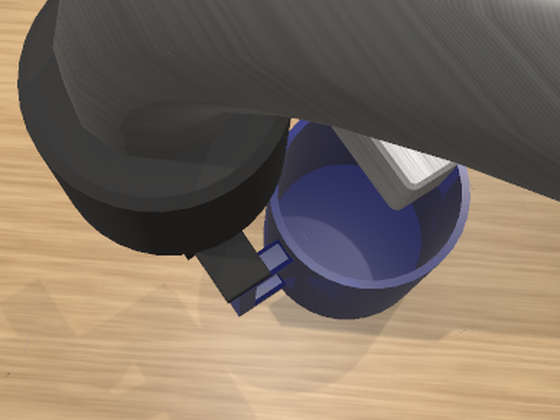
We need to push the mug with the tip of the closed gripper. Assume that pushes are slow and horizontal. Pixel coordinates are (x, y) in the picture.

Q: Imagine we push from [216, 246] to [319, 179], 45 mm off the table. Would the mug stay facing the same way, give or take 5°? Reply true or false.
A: false
